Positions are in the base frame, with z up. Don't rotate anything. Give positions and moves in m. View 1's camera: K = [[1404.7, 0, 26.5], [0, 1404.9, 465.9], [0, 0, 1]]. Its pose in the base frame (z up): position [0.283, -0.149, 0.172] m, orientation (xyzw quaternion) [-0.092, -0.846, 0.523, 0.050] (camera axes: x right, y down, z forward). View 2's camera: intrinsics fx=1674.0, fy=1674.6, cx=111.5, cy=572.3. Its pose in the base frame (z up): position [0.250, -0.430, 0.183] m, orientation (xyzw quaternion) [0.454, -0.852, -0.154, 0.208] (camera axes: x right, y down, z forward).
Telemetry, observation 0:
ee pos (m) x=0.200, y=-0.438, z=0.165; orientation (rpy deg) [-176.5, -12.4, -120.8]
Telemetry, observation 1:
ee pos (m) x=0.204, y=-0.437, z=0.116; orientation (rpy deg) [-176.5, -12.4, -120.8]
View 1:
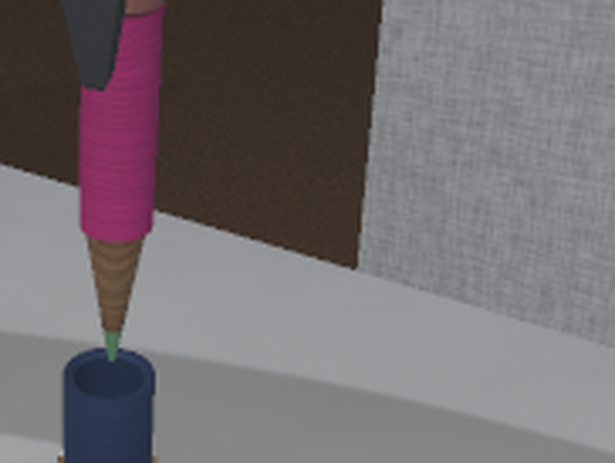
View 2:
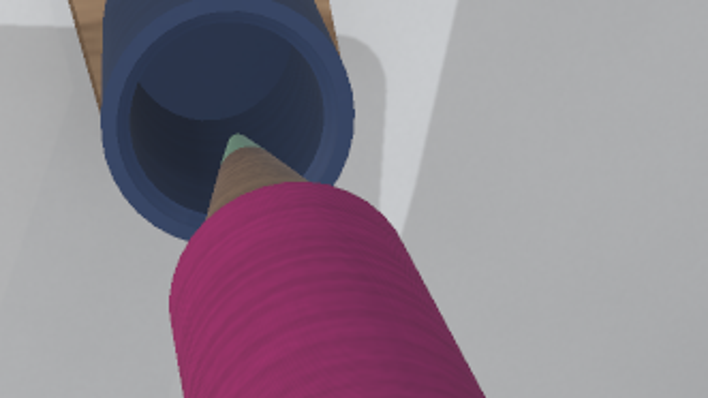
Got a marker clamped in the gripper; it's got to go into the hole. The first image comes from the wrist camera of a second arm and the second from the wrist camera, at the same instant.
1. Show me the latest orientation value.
[-176.5, -12.4, -120.8]
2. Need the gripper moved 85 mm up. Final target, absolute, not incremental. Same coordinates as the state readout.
x=0.204, y=-0.437, z=0.201
